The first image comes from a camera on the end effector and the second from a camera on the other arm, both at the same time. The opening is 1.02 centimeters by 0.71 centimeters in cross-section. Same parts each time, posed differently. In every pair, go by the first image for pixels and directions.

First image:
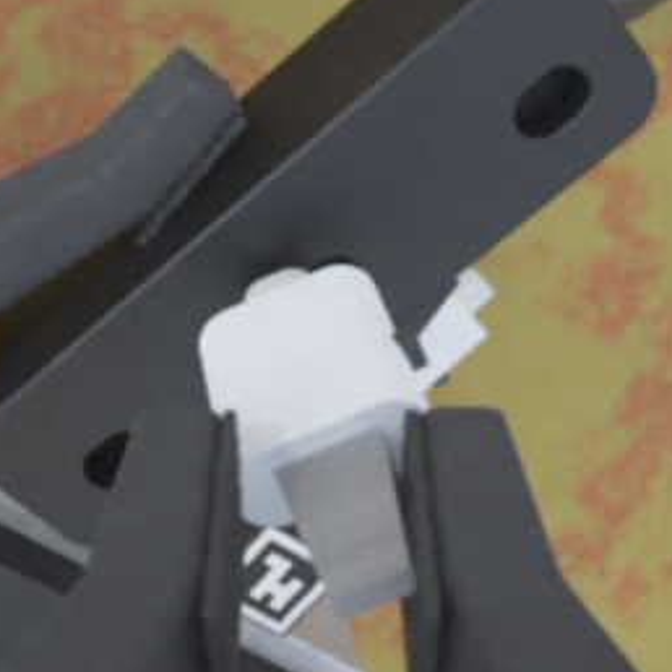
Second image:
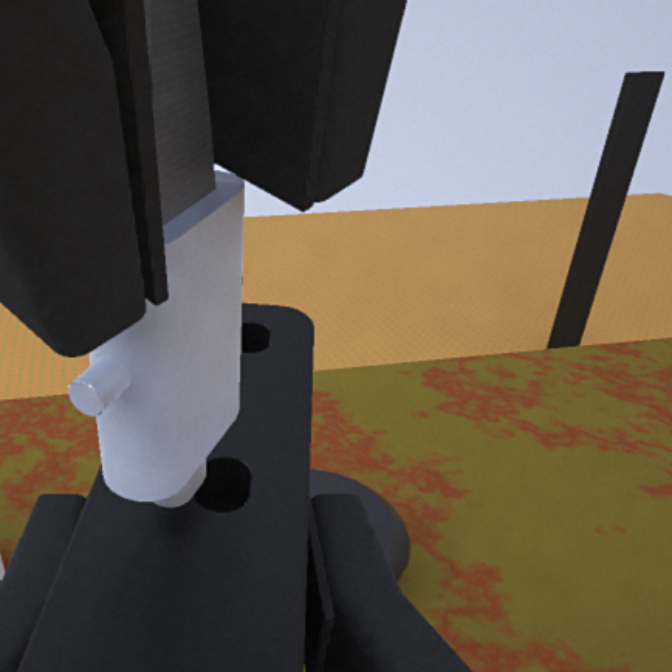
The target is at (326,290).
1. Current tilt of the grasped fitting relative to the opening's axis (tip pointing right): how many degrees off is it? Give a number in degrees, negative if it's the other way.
0

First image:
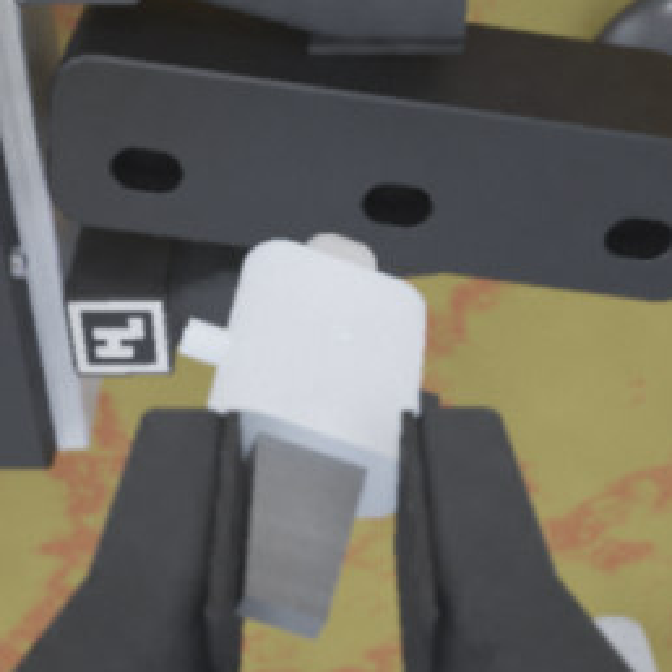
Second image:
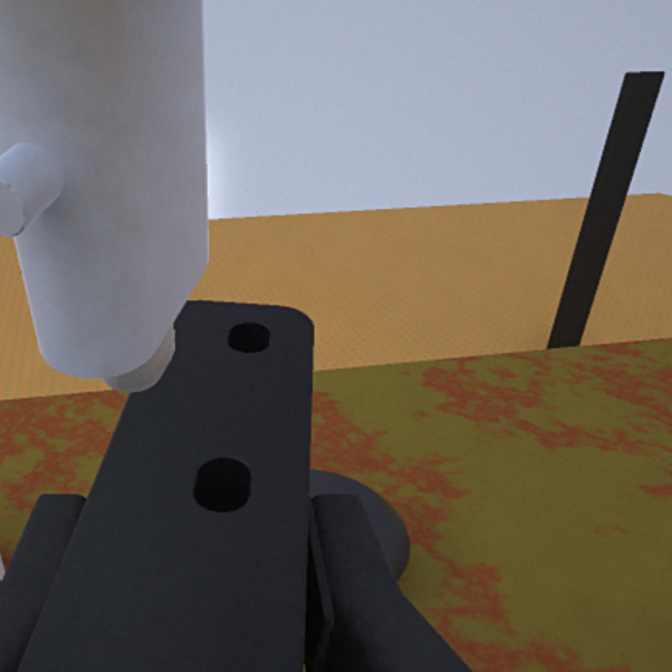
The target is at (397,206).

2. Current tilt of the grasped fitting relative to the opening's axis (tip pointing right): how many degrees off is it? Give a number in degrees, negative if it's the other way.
6

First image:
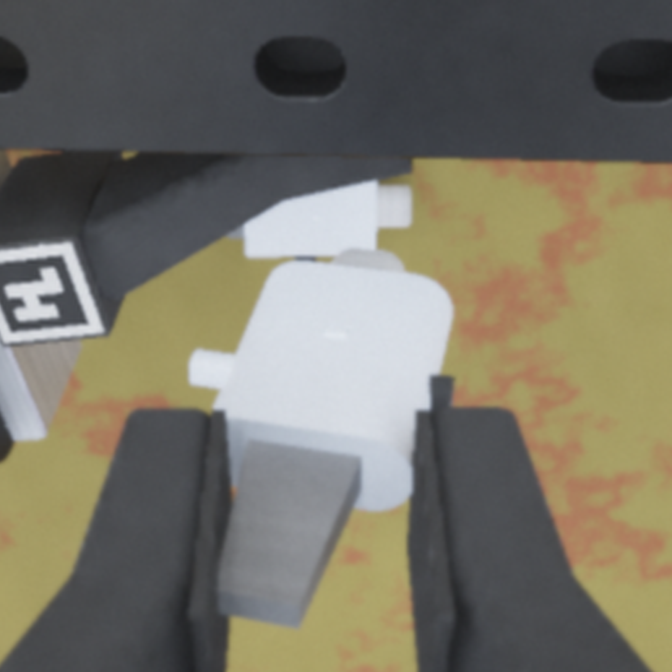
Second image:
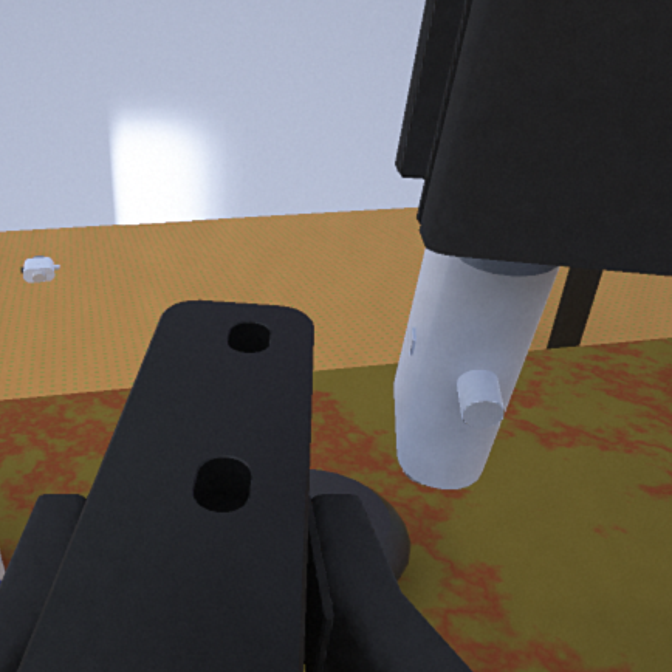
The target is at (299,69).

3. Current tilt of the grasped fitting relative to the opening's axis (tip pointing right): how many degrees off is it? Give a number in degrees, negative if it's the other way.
6

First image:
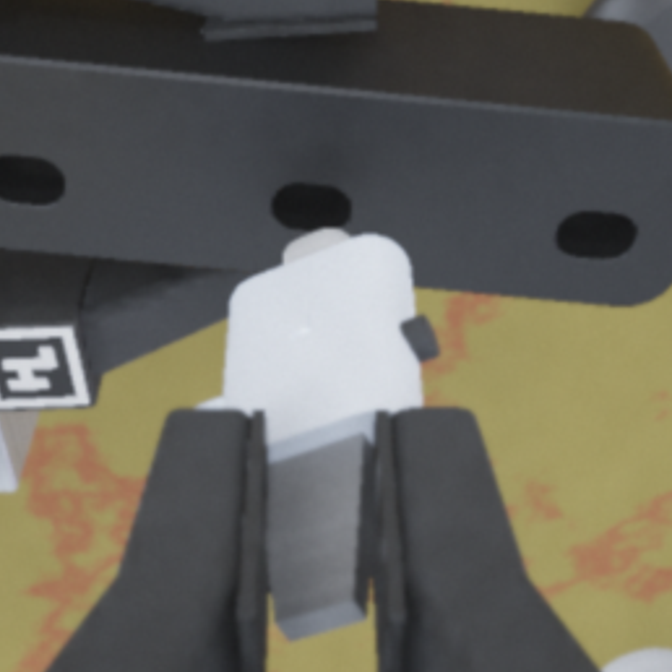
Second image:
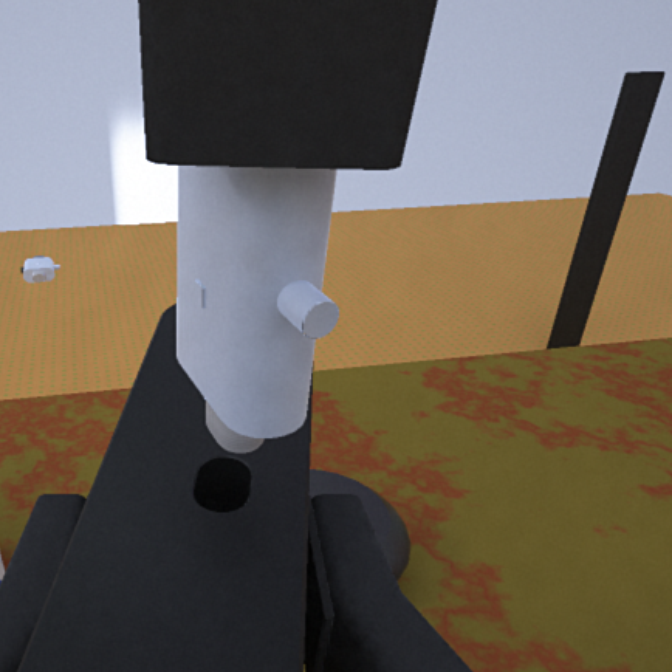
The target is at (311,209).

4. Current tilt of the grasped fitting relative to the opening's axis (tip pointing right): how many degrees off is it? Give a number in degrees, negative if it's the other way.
-2
